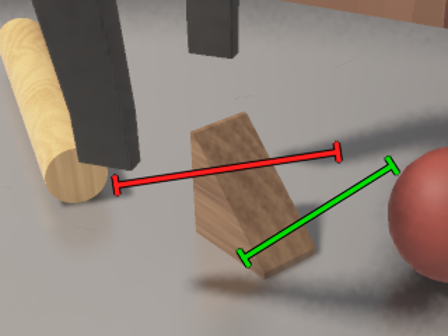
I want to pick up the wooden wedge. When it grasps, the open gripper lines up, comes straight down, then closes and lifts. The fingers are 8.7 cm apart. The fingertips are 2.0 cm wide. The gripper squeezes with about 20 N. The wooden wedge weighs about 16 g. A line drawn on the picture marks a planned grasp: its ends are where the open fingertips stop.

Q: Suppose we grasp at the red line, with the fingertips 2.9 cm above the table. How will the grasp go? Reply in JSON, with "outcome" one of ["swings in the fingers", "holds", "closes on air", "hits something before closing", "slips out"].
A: {"outcome": "holds"}
